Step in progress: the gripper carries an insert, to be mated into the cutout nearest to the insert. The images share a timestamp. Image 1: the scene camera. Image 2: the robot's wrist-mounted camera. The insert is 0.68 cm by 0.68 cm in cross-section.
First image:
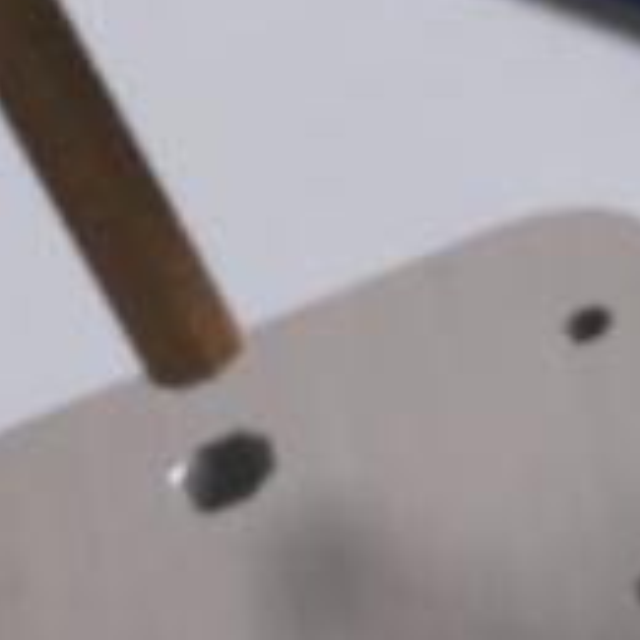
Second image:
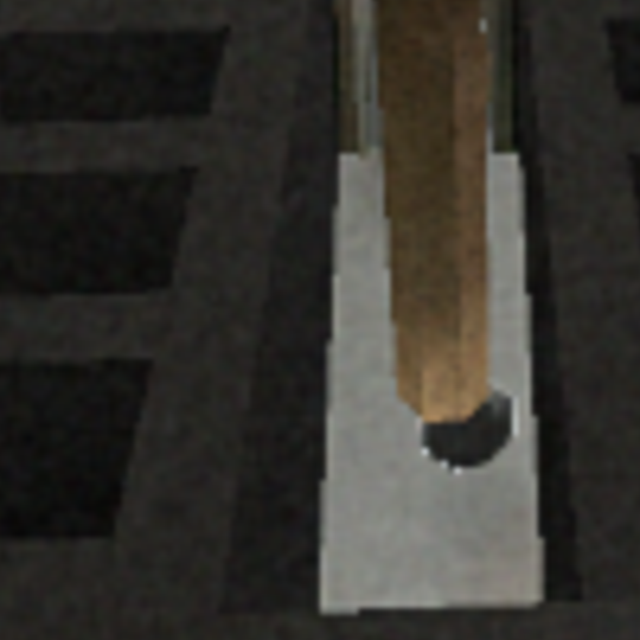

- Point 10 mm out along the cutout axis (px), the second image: (442, 347)
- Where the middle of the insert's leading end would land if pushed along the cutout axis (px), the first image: (258, 458)
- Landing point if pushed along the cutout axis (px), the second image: (467, 452)
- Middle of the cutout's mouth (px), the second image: (466, 421)
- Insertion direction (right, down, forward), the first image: [0.51, 0.71, 0.48]

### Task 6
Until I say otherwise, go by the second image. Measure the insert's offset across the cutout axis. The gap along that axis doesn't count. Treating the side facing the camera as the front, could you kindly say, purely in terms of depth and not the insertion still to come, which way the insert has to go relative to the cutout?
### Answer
Toward the back
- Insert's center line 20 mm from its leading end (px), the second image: (436, 210)
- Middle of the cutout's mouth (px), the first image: (224, 471)
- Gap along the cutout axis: 10 mm

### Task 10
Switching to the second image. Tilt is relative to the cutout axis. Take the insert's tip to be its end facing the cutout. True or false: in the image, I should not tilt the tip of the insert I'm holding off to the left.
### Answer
True

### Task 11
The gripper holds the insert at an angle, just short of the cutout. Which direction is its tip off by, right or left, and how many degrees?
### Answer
Left, 9 degrees
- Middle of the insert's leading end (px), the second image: (443, 378)
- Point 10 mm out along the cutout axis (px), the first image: (164, 374)
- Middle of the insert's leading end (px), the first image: (198, 359)
